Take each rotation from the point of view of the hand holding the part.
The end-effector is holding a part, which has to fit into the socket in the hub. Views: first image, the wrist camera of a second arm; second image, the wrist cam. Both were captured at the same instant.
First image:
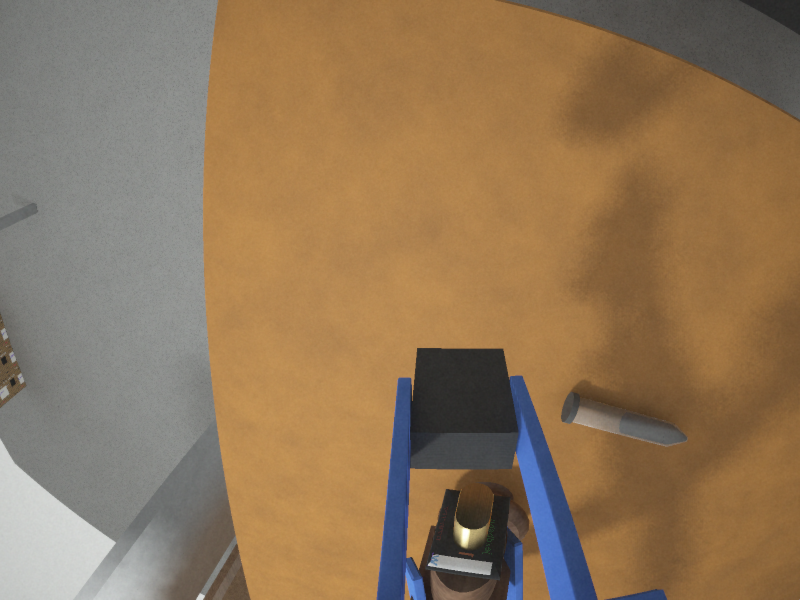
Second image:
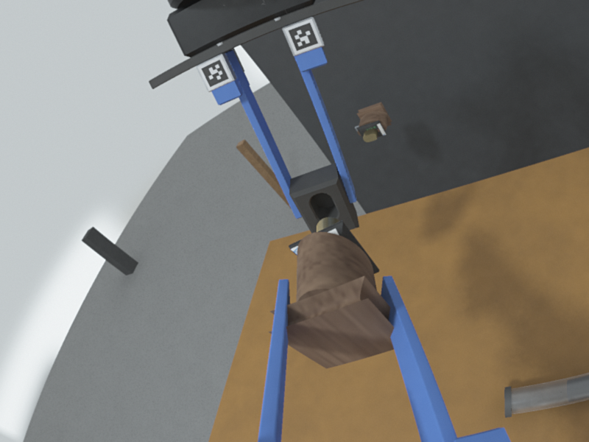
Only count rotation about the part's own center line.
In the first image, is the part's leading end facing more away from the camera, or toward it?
toward
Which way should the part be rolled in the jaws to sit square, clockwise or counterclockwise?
clockwise
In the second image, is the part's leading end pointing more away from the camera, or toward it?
away
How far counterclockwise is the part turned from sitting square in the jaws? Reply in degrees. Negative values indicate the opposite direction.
32
